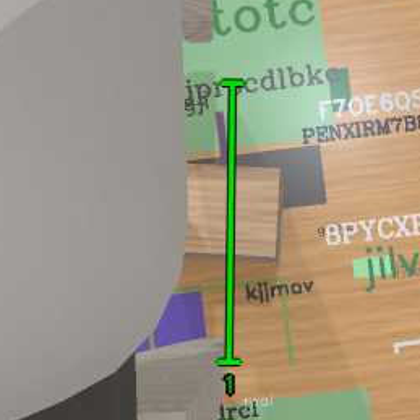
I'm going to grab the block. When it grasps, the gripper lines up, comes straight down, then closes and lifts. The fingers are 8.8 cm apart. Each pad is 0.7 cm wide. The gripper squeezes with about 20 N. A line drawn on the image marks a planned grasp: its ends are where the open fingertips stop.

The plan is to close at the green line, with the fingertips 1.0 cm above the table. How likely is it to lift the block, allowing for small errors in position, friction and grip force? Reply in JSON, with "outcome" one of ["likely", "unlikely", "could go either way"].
{"outcome": "likely"}
